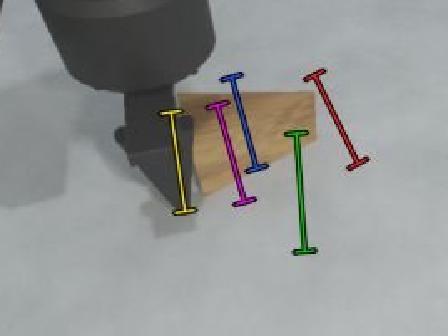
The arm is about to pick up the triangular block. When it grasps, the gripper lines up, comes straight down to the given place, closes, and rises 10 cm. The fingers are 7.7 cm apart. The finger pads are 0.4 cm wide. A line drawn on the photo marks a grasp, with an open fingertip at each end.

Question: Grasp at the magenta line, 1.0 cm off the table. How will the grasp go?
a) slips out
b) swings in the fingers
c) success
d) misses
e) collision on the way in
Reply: c
